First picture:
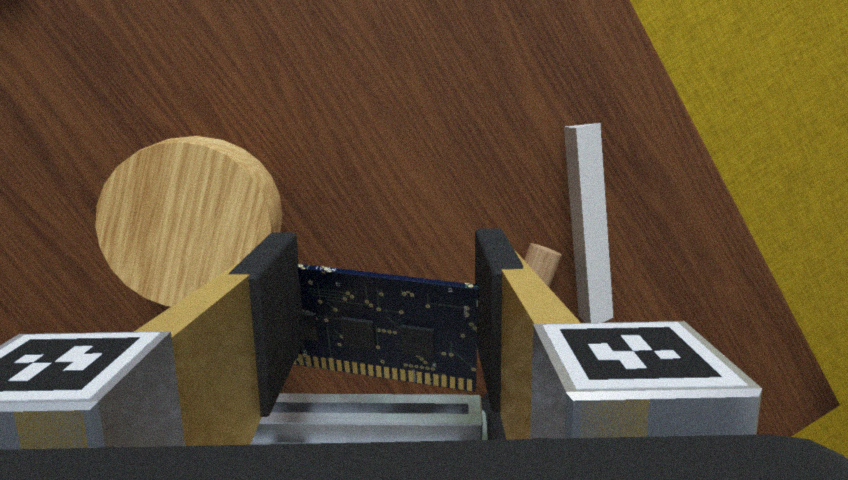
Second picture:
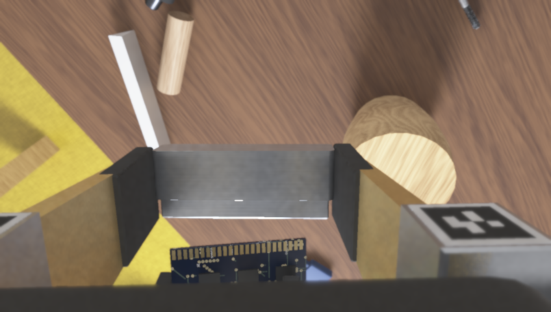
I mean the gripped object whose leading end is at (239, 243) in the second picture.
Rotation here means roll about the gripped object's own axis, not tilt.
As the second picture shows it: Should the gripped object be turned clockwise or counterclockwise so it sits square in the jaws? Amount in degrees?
clockwise, 14°
